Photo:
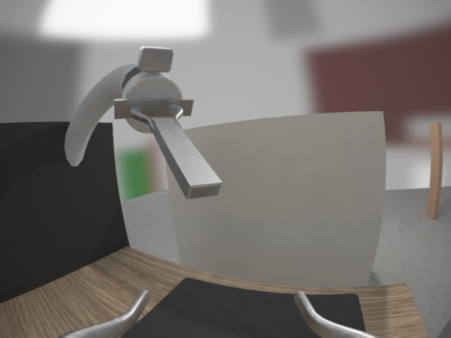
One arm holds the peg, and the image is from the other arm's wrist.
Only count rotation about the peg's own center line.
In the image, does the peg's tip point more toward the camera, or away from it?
toward

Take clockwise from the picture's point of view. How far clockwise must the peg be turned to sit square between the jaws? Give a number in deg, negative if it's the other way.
-5
